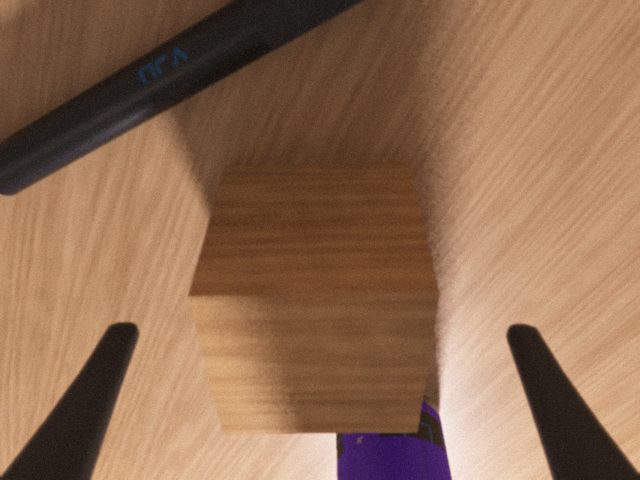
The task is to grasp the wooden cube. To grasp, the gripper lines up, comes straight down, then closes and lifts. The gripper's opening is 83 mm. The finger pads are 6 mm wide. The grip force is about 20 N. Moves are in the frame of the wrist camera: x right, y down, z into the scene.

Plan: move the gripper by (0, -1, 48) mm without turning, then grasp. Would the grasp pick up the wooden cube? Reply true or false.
true

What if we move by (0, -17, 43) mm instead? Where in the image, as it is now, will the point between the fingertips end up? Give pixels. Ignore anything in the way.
(321, 250)

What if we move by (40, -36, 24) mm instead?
(471, 182)

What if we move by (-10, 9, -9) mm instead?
(273, 378)

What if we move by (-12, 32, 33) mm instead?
(280, 424)
